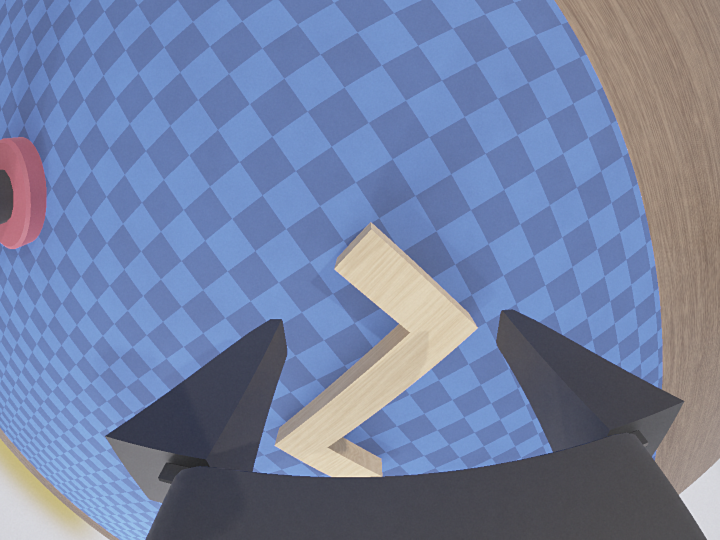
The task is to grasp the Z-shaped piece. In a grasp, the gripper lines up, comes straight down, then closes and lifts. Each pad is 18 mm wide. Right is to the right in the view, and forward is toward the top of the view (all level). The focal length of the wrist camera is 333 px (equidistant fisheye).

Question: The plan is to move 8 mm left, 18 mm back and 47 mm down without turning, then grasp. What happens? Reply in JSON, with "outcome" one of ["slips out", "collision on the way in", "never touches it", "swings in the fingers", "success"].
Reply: {"outcome": "collision on the way in"}

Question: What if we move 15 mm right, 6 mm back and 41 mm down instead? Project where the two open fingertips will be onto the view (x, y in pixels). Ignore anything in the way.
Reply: [329, 307] and [494, 299]

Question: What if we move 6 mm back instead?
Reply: [286, 347] and [495, 338]

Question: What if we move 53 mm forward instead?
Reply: [274, 211] and [515, 205]
